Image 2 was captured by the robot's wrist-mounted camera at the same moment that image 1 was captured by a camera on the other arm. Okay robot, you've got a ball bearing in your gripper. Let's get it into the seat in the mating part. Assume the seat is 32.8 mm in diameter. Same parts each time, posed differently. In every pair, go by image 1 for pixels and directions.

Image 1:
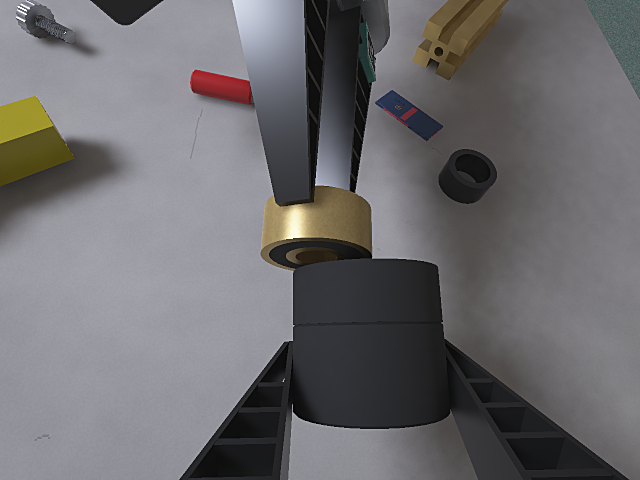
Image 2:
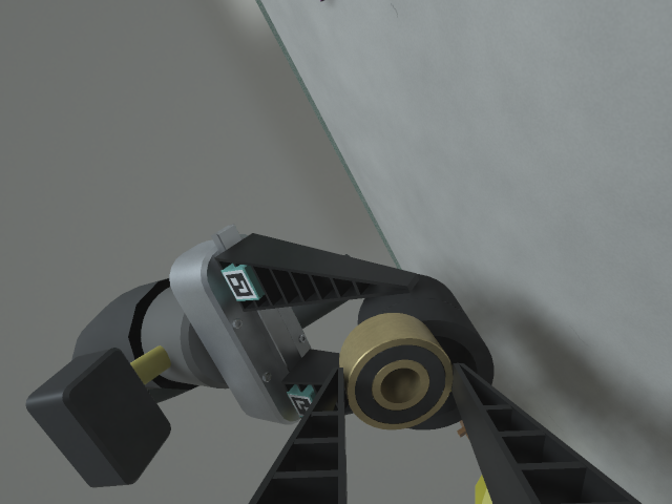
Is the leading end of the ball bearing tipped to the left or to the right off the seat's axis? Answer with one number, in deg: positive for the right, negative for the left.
-2.1
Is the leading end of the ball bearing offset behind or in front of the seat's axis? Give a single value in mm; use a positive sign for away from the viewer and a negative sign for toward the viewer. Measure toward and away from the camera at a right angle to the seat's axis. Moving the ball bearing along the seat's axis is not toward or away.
-10.6
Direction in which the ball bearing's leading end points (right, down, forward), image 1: [-0.03, 0.93, -0.36]
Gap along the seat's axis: 2.8 mm

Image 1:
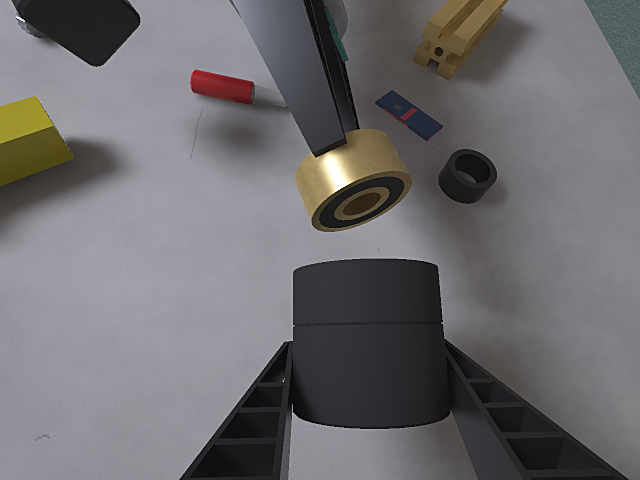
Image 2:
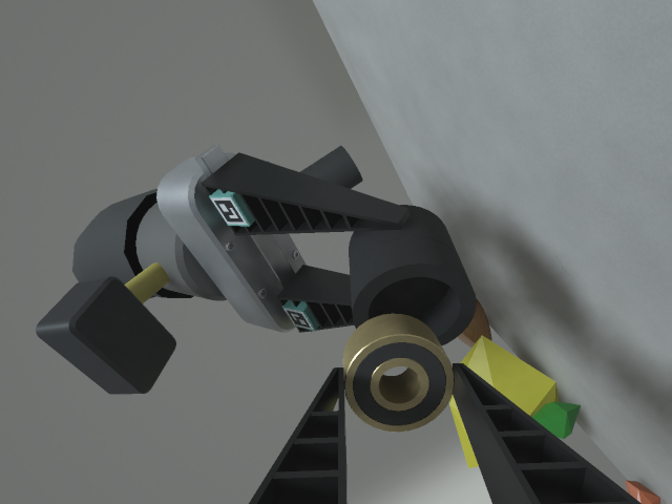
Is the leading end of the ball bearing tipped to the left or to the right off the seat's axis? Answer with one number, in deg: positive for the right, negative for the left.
20.7
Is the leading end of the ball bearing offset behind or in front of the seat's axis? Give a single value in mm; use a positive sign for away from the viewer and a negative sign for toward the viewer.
-10.3
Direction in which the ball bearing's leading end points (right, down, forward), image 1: [0.36, 0.87, -0.35]
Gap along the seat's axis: 18.5 mm
